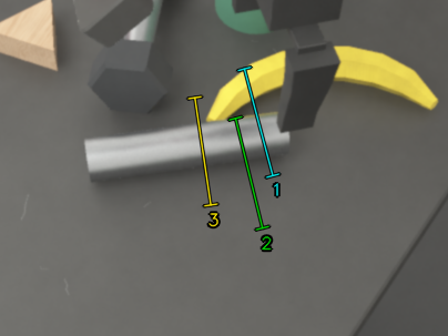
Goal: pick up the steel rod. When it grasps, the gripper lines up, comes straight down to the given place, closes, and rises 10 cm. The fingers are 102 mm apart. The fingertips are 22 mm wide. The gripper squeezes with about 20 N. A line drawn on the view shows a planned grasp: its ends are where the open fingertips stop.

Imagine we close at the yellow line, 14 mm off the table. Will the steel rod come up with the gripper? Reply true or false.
true
